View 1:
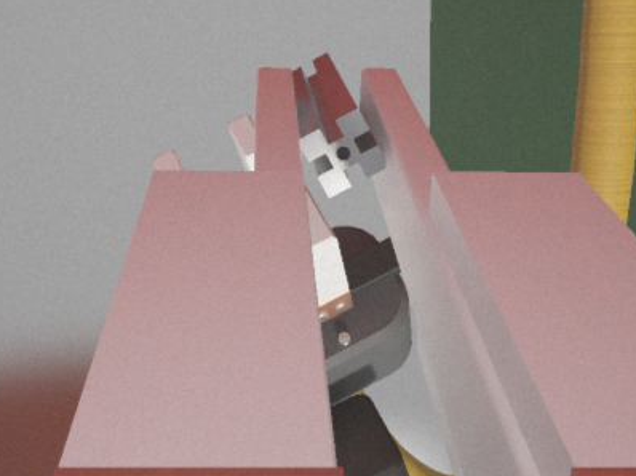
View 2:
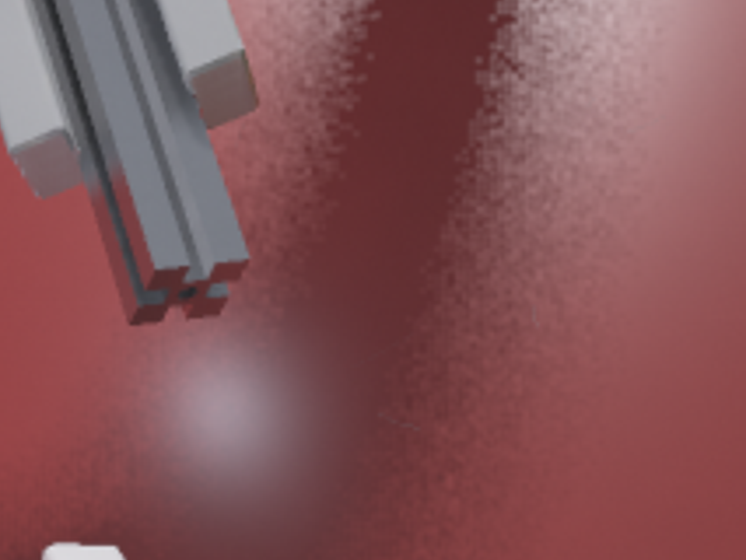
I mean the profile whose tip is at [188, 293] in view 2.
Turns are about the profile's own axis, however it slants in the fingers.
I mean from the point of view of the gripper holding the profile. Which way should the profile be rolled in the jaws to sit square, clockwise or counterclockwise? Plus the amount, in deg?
29 deg clockwise
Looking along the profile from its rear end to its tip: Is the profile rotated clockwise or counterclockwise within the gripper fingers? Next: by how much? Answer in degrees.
29 deg counterclockwise
